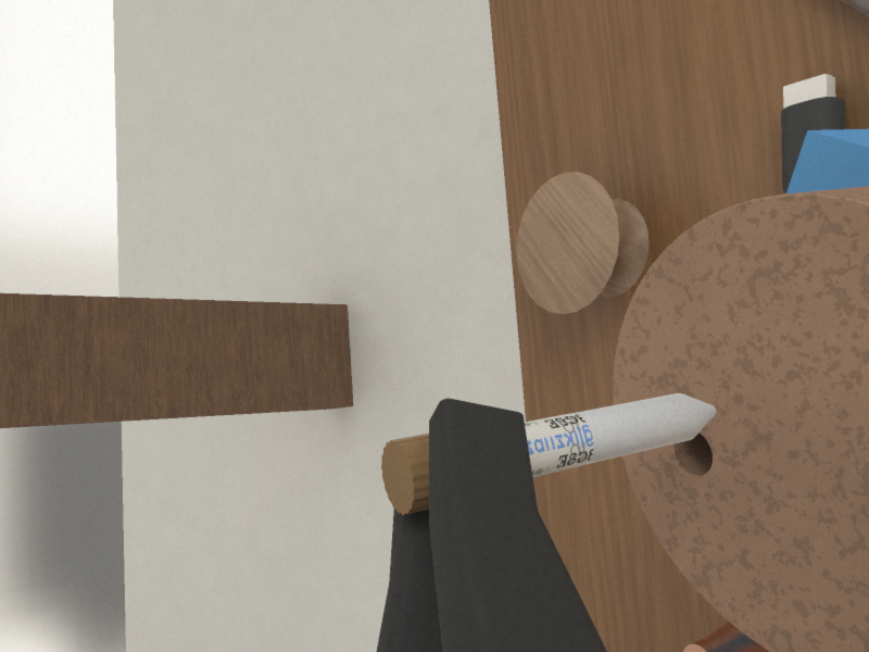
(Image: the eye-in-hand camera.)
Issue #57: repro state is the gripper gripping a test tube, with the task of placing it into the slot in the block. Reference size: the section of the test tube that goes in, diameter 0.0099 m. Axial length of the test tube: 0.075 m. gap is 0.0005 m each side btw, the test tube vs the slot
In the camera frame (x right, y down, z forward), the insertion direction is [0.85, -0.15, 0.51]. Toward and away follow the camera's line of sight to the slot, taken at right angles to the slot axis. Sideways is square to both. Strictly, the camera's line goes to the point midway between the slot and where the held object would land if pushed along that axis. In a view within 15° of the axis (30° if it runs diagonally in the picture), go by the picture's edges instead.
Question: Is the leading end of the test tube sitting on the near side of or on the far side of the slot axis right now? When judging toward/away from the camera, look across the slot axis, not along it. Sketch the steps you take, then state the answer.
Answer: Leading end at [711, 410], slot at [692, 452]
Gap along the axis ≈ 4.3 mm
Pushed straight in, it lands at [724, 406]
Its miss has a component of 46.9 px to the near side
Scale that way ≈ 3.48 px/mm
Offset = 46.9 / 3.48 = 13.5 mm
Answer: near side
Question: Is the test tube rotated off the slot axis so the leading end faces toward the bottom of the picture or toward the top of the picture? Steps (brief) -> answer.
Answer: Leading end at [711, 410]
50 mm back along its center line: [519, 451]
If it were straight, that would be at [527, 468]
The difference has a component of 18.6 px toward the top of the picture
At about 5.66 px/mm, that's 18.6 / 5.66 = 3.3 mm
Its tail end leans asin(3.3 / 50) = 4° that way, so its leading end points toward the bottom of the picture
Answer: down
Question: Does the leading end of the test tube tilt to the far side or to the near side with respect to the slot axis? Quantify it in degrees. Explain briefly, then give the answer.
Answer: If it were straight, the test tube would be seen about 41° from end-on
It's seen about 43° from end-on
Its tail end leans 43 - 41 = 2° to the far side, so its leading end points to the near side
Answer: near side, 2°
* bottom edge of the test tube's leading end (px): [713, 416]
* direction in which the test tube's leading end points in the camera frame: [0.88, -0.09, 0.47]
